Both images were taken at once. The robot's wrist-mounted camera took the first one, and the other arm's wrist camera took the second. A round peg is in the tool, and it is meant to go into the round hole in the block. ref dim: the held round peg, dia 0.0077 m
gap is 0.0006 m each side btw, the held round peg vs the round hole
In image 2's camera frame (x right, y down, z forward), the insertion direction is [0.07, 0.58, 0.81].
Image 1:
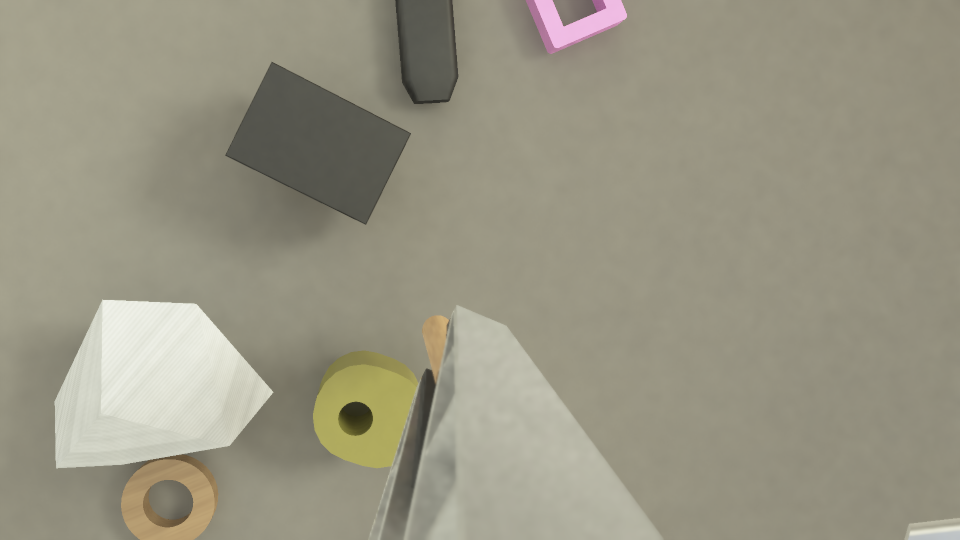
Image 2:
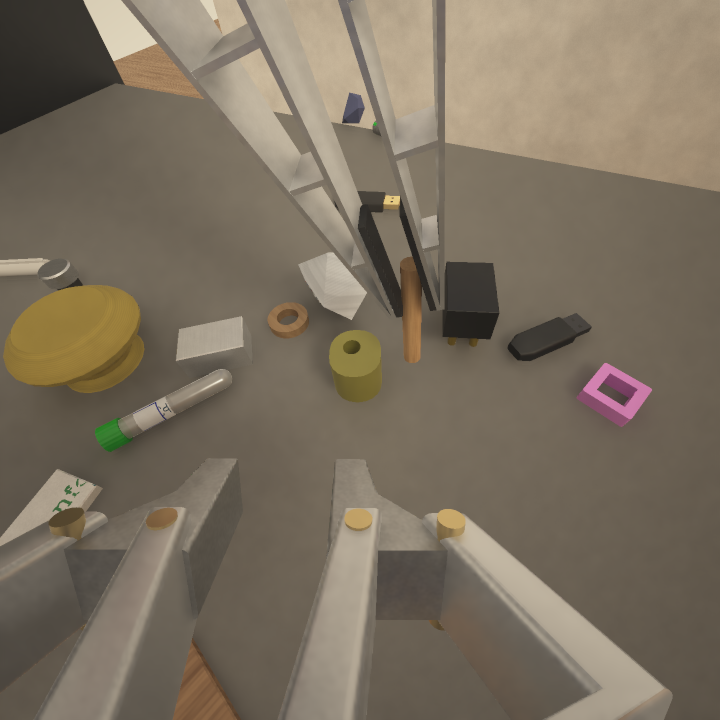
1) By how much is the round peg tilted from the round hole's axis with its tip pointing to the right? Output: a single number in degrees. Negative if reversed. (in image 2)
3

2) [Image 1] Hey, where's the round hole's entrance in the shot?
(355, 418)

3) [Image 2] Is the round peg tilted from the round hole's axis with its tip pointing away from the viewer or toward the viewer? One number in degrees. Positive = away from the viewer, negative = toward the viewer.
0

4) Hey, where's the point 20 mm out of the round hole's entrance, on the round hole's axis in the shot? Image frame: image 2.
(347, 320)

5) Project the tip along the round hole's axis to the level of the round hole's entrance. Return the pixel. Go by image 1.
(435, 327)

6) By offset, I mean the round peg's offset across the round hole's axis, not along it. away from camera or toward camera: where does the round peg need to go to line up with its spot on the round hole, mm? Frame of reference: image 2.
away from camera, 11.6 mm

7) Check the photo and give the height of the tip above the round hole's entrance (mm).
6.2

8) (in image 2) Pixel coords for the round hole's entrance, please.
(351, 347)

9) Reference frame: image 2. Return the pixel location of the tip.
(412, 356)

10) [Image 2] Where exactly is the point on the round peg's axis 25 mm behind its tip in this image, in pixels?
(411, 320)

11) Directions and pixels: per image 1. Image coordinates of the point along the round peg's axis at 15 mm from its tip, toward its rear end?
(441, 341)

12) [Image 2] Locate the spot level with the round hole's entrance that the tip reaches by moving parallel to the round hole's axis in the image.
(411, 364)

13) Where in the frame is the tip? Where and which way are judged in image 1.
(437, 330)

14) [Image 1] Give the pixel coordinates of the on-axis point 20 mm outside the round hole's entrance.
(354, 438)

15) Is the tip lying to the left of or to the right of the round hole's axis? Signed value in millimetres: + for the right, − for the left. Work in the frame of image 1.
20.6
